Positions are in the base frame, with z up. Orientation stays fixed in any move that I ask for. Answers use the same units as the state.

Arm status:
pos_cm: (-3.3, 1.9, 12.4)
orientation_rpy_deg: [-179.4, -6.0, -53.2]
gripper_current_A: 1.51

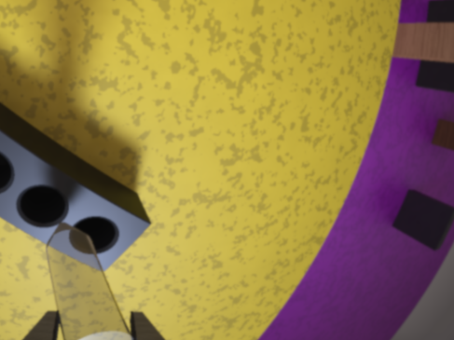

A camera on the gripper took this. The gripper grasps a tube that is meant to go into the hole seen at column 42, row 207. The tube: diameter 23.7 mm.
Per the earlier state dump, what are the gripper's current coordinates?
(-3.3, 1.9, 12.4)
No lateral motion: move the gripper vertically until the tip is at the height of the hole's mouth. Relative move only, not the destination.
(0.0, 0.0, -0.9)
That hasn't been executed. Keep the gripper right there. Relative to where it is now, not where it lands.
(0.0, 0.0, 0.0)
